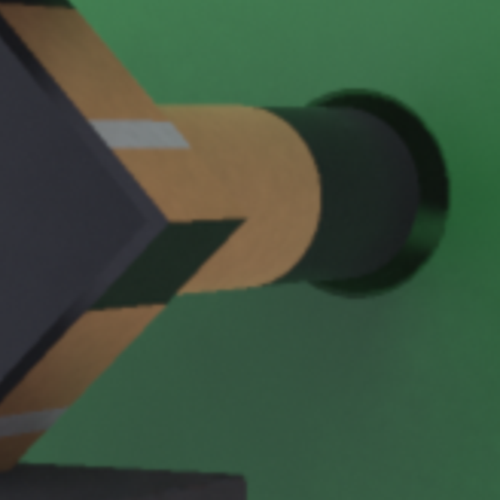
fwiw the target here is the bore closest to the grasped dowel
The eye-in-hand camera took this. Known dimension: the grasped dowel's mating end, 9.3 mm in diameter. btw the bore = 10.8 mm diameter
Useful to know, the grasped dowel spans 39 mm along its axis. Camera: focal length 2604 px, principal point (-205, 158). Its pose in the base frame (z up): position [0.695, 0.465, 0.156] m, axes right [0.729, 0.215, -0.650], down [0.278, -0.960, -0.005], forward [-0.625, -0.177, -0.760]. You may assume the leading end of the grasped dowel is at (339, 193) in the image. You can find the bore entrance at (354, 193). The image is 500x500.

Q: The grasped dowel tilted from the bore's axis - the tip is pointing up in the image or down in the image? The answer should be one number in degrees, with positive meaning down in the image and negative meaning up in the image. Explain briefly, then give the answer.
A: Tip at (339, 193)
30 mm back along its center line: (31, 204)
If it were straight, that would be at (16, 196)
The difference has a component of 8.2 px down in the image
At about 21.97 px/mm, that's 8.2 / 21.97 = 0.4 mm
Its rear end leans asin(0.4 / 30) = 1° that way, so its tip points up in the image
Answer: -1
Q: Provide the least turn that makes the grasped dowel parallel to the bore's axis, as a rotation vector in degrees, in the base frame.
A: [0, -2, 0]
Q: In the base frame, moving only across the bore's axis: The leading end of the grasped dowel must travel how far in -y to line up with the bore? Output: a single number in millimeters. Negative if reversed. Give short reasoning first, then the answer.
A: Move down in the image ≈ 0.0 mm, along [0.30, -0.96, 0.00]
Move away from the camera ≈ -0.7 mm, along [-0.96, -0.30, 0.00]
y: 0.0 × -0.96 + -0.7 × -0.3 = 0.2 mm
Answer: -0.2
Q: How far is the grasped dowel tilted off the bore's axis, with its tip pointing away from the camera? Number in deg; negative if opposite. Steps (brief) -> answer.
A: If it were straight, the grasped dowel would be seen about 29° from end-on
It's seen about 27° from end-on
Its rear end leans 29 - 27 = 2° towards the camera, so its tip points away from the camera
Answer: 2
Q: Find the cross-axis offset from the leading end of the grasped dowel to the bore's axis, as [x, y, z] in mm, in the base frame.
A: [0.7, 0.2, 0.0]
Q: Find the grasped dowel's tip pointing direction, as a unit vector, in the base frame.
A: [-0.03, 0.00, -1.00]
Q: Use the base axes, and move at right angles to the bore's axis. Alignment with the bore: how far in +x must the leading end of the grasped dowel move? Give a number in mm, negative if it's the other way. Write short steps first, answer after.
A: Move down in the image ≈ 0.0 mm, along [0.30, -0.96, 0.00]
Move away from the camera ≈ -0.7 mm, along [-0.96, -0.30, 0.00]
x: 0.0 × 0.3 + -0.7 × -0.96 = 0.7 mm
Answer: 0.7
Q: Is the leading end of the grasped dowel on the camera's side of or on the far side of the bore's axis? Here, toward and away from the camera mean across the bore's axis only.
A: far side
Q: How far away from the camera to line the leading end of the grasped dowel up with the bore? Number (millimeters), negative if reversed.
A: -0.7
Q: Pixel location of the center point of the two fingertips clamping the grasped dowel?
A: (80, 203)
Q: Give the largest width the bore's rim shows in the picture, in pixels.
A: 199 px
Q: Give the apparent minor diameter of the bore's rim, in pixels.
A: 178 px
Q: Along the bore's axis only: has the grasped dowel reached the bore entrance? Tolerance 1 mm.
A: yes
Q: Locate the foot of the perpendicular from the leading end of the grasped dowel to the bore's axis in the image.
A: (351, 193)
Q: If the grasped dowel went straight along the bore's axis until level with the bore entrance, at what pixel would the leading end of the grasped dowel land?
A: (342, 193)
